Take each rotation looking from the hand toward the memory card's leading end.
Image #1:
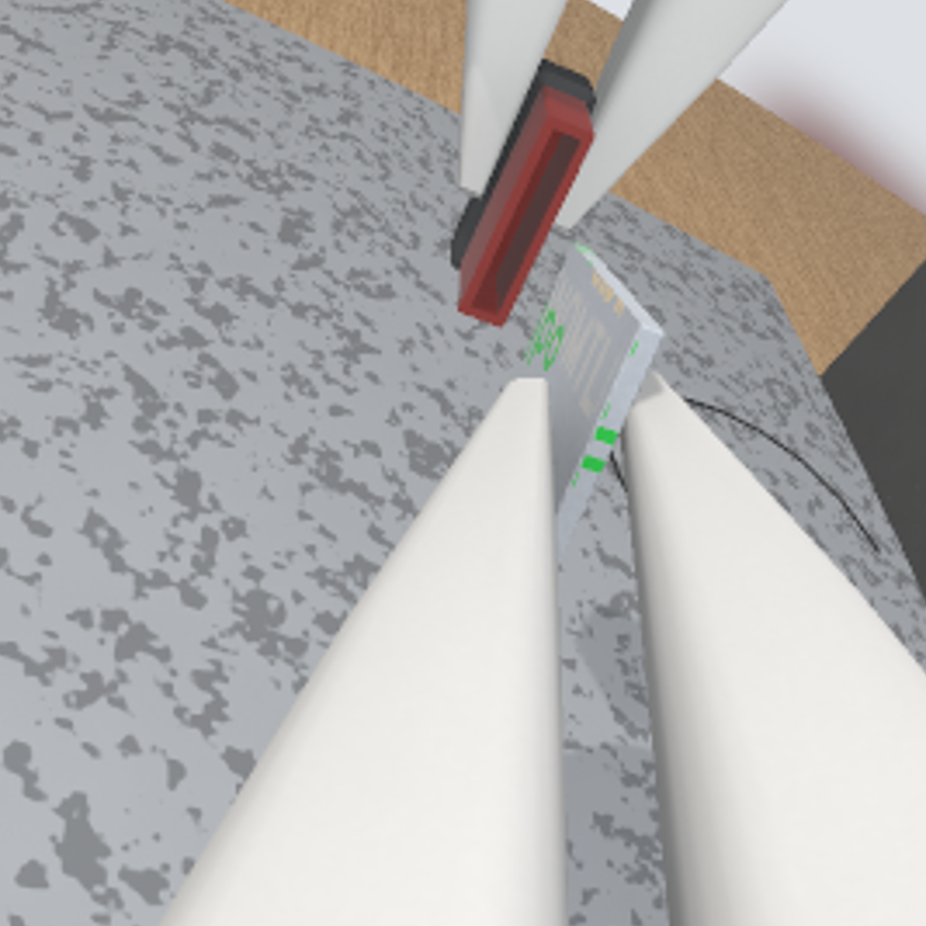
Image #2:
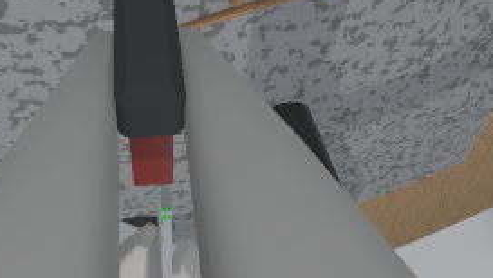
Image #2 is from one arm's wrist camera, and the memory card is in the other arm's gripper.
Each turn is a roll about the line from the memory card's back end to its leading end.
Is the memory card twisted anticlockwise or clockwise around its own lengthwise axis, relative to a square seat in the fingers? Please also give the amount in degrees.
Clockwise, 26.7 degrees
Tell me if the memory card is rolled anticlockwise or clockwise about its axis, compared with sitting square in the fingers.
Clockwise
